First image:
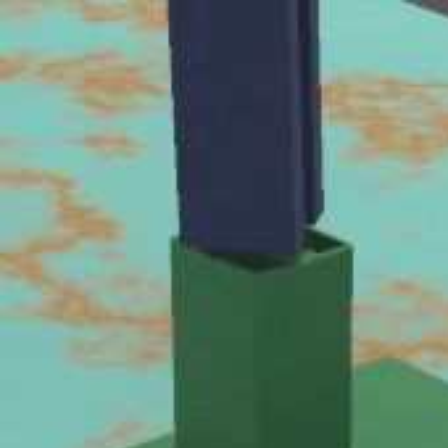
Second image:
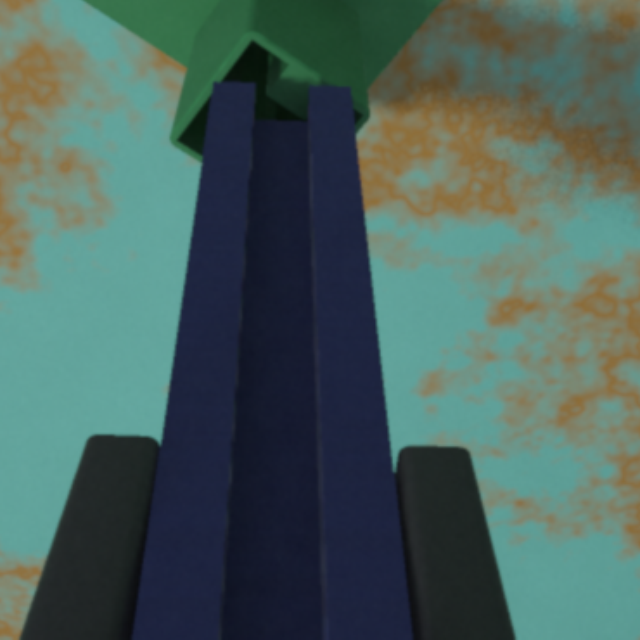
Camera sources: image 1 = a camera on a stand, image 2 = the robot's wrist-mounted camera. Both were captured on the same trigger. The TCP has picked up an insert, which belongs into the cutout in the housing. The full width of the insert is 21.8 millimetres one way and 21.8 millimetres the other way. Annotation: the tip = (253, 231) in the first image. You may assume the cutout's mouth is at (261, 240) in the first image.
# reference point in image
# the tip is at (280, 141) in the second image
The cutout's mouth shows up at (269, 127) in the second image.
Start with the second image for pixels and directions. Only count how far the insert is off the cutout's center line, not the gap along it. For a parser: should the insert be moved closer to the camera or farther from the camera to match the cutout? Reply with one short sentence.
It should be moved closer to the camera.
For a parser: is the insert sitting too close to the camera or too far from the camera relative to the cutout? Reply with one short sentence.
It is too far from the camera.
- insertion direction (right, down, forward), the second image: [-0.01, -0.54, 0.84]
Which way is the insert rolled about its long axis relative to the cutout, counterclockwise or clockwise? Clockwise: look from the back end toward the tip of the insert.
counterclockwise
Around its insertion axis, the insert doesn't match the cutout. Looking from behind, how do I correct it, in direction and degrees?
Clockwise by 34°
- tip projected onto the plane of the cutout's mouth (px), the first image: (253, 243)
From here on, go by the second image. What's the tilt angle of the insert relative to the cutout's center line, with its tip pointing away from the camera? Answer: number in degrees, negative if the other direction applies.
-1
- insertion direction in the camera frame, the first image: [-0.09, 0.87, 0.49]
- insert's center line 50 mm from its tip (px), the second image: (276, 340)
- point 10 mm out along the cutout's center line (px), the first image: (261, 191)
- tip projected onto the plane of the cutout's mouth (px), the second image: (280, 134)
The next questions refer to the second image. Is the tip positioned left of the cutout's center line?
no
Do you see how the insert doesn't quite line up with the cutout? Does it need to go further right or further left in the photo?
It needs to go further left.
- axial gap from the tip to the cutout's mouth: 2.5 mm
